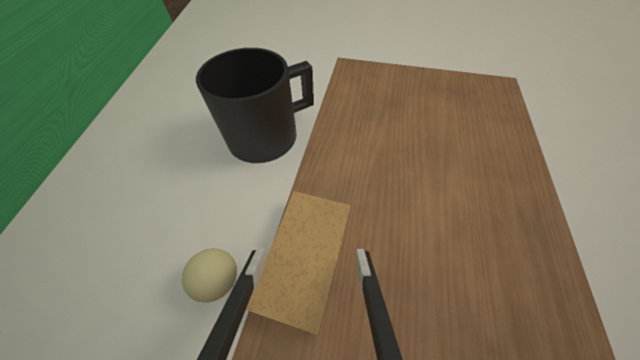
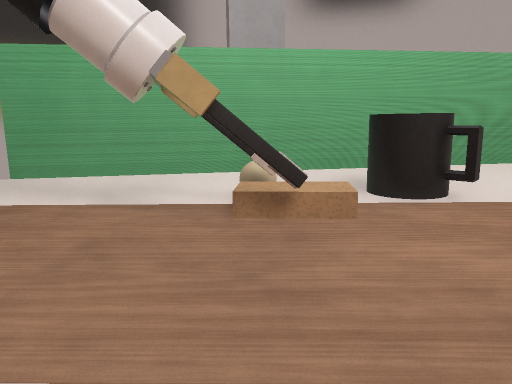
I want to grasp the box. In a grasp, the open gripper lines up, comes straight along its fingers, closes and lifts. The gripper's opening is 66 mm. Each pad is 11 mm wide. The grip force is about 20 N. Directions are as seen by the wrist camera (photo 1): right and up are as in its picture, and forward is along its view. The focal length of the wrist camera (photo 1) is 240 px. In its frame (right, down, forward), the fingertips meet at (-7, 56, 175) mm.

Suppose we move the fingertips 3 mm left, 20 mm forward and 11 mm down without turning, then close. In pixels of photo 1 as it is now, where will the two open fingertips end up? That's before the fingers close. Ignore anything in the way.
(266, 261) and (347, 262)

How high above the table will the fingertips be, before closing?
10 mm

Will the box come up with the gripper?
No
